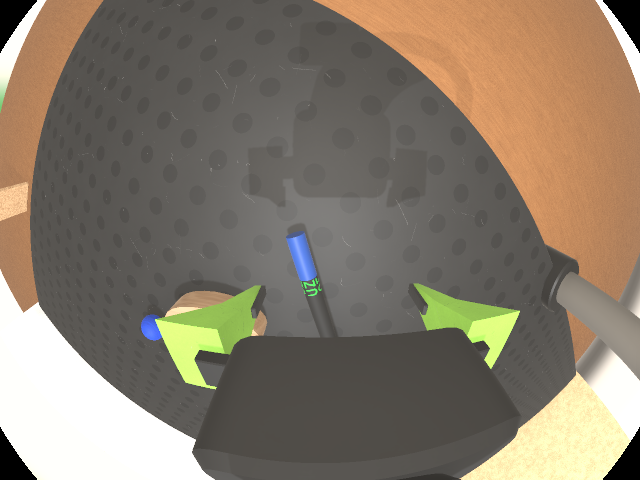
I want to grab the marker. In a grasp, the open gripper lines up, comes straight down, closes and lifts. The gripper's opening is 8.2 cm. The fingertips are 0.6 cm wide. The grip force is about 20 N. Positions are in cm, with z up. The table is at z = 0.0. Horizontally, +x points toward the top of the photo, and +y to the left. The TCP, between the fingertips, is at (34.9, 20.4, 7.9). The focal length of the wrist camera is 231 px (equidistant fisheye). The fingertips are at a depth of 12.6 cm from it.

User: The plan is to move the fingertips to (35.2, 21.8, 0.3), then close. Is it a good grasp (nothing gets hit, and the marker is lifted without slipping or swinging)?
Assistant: Yes
